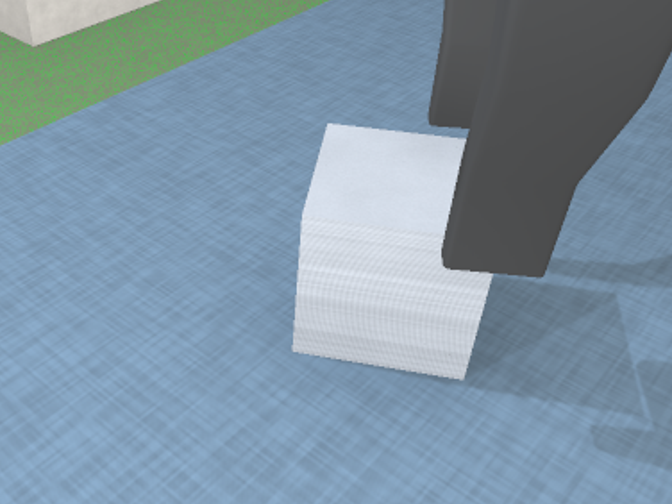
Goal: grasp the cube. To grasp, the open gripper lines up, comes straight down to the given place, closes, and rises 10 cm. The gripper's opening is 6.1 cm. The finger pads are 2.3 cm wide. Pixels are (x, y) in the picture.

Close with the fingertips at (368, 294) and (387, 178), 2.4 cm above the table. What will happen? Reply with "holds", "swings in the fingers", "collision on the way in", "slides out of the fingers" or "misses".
collision on the way in
